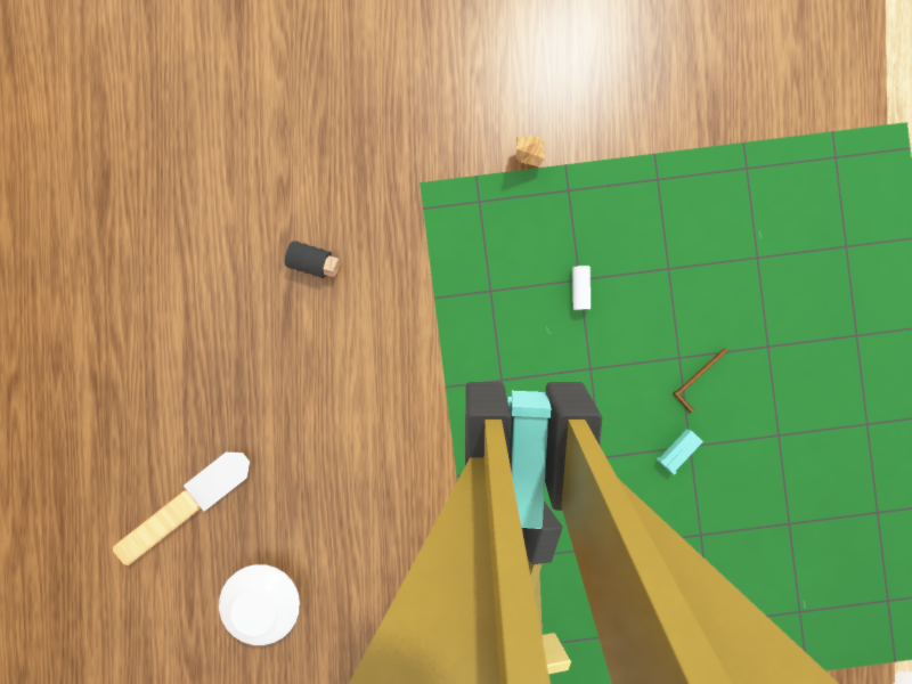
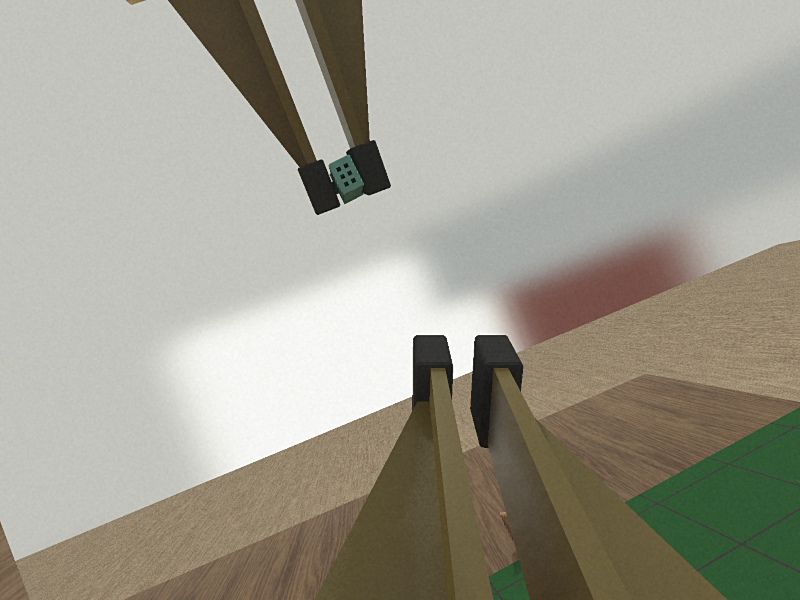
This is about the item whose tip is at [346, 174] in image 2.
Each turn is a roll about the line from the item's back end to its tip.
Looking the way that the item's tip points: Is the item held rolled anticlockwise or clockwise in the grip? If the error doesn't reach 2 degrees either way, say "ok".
Clockwise
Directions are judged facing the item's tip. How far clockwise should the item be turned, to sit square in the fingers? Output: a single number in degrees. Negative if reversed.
+6
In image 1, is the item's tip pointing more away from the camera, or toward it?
Away
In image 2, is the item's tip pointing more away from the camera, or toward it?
Toward
